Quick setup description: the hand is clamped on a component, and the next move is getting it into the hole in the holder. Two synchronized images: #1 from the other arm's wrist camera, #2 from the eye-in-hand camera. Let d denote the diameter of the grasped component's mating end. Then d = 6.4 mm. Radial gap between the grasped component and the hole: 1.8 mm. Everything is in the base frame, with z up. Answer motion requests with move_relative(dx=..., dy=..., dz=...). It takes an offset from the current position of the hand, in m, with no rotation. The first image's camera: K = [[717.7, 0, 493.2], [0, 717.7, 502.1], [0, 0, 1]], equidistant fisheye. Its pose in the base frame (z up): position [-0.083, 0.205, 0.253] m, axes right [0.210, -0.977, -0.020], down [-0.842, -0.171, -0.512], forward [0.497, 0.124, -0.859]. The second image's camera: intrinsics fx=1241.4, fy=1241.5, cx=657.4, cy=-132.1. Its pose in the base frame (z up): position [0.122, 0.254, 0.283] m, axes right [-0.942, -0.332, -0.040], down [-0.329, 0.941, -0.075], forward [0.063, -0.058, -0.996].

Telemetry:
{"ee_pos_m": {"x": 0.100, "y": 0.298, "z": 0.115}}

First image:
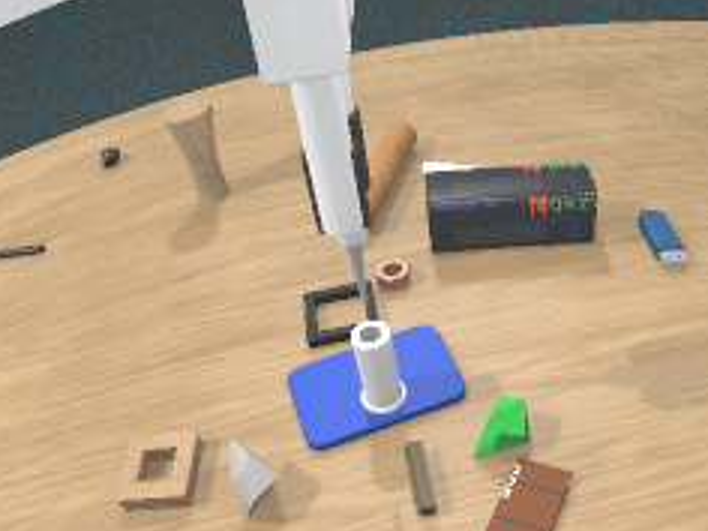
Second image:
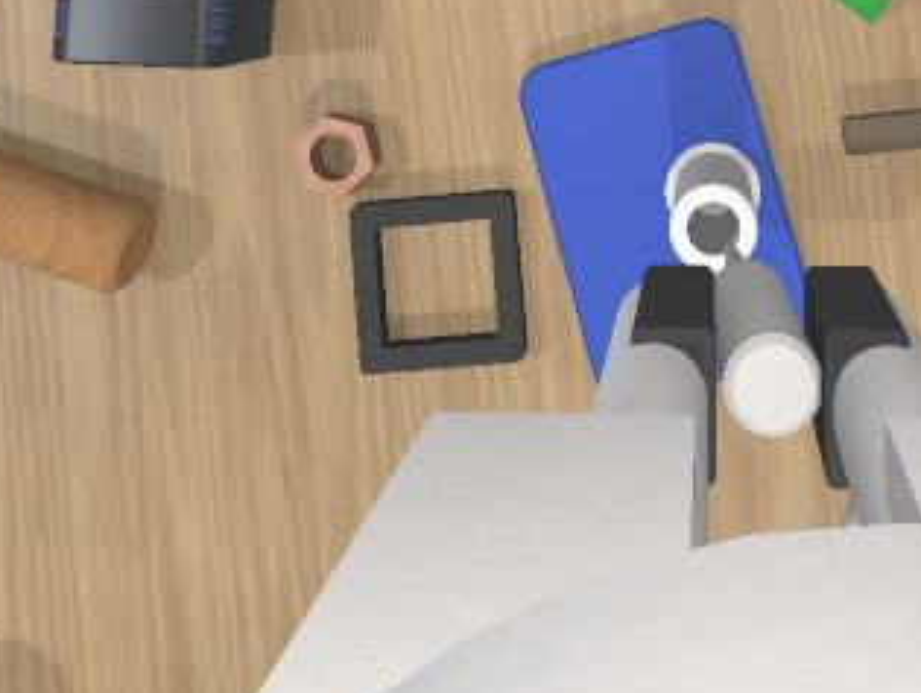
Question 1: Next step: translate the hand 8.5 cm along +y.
move_relative(dx=0.000, dy=0.085, dz=0.000)
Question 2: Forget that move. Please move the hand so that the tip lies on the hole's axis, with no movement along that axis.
move_relative(dx=0.002, dy=0.002, dz=0.000)
